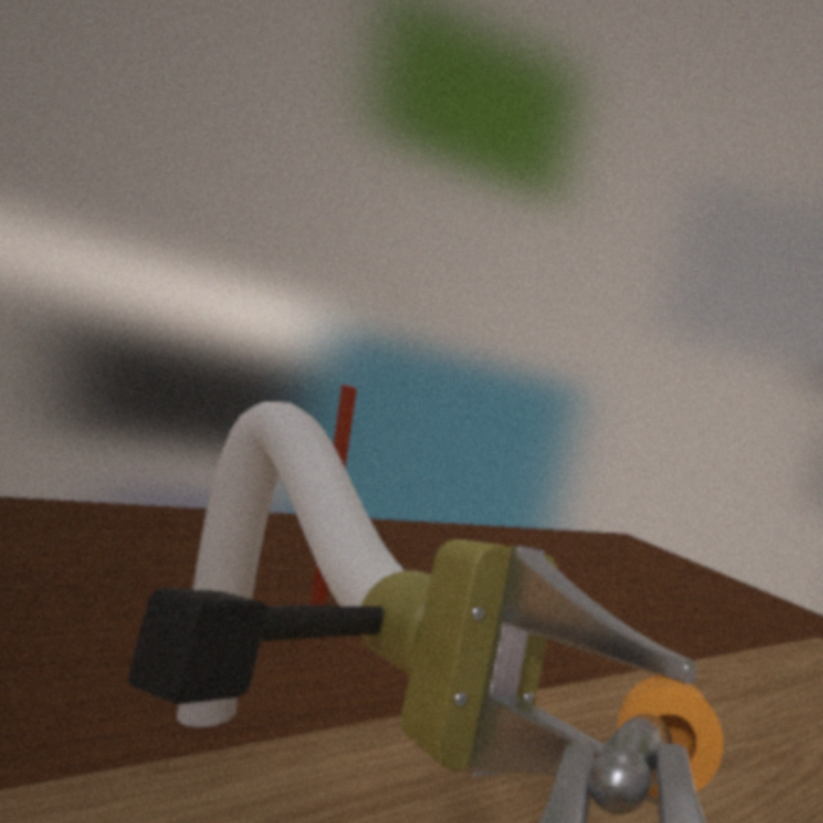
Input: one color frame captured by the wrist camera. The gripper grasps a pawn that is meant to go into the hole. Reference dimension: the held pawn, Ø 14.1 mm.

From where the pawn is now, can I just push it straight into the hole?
Not yet. Swing the pawn's rear end 11 deg right, pivoting on its leading end. Move the pawn 6 mm right and 1 mm down in the image. Then push it straight in.
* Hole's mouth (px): (669, 742)
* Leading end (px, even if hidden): (645, 741)
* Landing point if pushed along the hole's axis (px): (645, 738)
